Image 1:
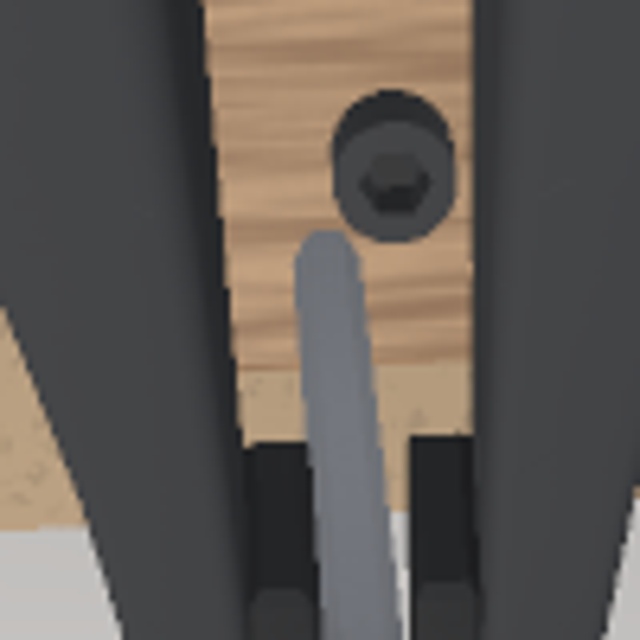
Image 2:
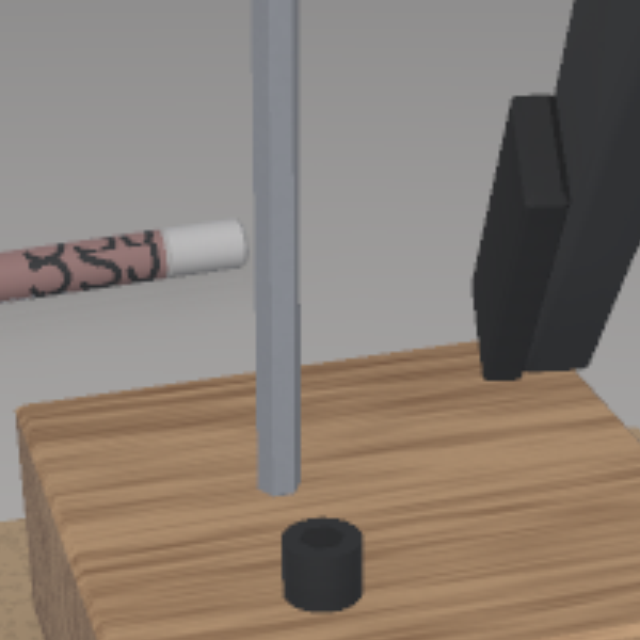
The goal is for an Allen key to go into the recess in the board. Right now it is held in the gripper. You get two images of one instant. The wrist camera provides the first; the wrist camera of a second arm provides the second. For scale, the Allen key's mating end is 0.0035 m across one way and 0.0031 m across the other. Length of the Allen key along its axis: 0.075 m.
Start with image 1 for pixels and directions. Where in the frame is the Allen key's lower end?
(326, 257)
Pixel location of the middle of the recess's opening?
(395, 183)
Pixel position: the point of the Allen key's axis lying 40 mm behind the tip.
(360, 626)
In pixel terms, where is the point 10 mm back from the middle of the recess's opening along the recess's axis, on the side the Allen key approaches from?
(403, 252)
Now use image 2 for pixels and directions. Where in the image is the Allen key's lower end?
(279, 487)
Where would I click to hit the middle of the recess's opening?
(321, 537)
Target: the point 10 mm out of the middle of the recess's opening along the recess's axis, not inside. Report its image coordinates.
(319, 429)
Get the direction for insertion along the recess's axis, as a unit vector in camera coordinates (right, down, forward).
[0.06, 0.87, 0.49]
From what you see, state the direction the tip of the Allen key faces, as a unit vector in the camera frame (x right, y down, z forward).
[0.04, 0.86, 0.51]
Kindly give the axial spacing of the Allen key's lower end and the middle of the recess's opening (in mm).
6.1 mm
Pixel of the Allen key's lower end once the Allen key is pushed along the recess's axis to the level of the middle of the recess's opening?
(280, 553)
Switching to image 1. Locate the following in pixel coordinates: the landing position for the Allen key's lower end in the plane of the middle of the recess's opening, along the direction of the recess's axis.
(323, 215)
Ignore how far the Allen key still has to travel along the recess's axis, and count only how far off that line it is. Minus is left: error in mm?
-4.0 mm
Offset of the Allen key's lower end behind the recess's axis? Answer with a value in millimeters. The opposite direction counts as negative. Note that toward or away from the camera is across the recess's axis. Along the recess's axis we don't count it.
1.4
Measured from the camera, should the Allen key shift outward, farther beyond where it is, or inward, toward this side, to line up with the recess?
Inward
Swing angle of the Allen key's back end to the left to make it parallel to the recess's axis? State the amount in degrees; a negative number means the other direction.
1
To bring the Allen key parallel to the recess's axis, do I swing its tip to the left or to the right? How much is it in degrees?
right, 1°
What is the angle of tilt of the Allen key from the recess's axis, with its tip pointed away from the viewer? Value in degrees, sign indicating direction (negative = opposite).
-1
